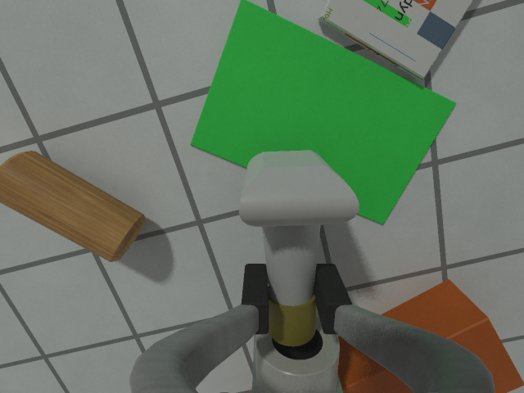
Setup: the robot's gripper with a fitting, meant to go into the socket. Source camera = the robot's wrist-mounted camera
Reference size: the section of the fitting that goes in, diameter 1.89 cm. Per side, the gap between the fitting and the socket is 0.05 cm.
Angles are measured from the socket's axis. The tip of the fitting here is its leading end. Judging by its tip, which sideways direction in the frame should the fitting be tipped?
Left
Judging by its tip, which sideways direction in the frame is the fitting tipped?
Right
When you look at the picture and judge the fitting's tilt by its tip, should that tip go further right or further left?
The tip should go further left.
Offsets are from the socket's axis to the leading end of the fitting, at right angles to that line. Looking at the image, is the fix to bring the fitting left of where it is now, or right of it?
The fix is to bring it right.
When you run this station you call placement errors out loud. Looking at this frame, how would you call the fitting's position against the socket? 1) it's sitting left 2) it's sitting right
1
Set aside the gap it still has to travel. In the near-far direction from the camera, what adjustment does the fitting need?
Move it nearer the camera.
